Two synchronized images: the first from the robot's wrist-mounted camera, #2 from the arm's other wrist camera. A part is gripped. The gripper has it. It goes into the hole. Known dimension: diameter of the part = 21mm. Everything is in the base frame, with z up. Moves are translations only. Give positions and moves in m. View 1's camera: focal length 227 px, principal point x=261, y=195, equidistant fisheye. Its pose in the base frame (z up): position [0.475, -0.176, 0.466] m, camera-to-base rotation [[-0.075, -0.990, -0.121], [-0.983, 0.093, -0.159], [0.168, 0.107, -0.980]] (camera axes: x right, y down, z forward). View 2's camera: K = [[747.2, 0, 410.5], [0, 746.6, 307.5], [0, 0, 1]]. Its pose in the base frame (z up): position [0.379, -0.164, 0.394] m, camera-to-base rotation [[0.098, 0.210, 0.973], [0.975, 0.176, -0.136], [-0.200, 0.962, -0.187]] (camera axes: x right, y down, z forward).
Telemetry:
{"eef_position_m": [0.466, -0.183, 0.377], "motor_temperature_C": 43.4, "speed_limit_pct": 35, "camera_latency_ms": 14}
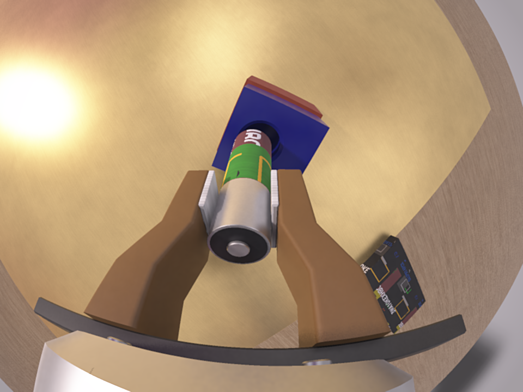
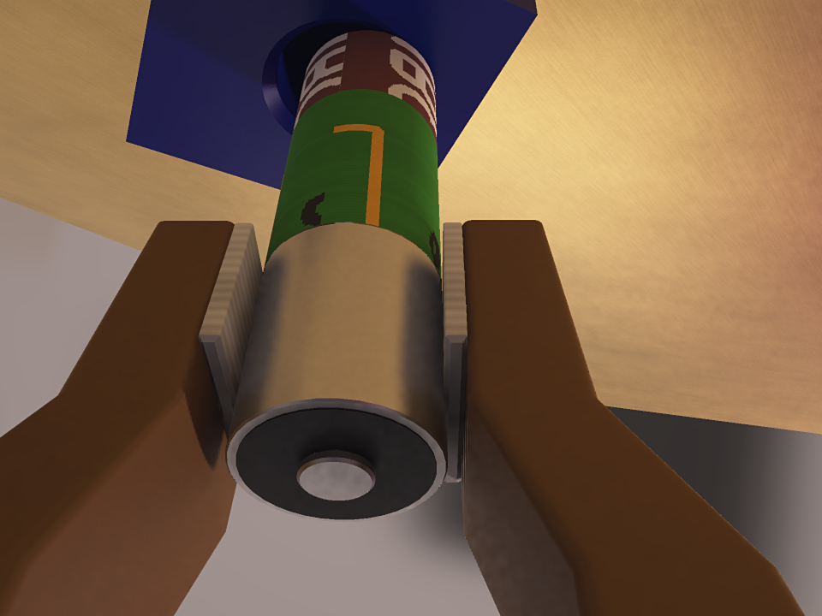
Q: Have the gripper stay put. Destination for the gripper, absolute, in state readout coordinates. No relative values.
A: [0.466, -0.183, 0.377]
